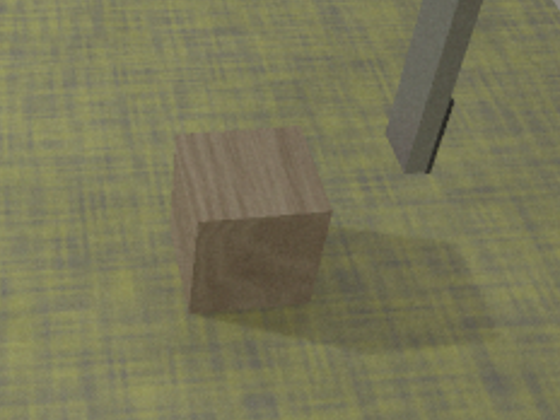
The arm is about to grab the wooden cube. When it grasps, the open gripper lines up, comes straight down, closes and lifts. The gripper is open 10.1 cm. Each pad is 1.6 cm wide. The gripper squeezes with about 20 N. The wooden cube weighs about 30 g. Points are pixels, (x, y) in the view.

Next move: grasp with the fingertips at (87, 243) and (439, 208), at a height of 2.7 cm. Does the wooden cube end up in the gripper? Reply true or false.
true
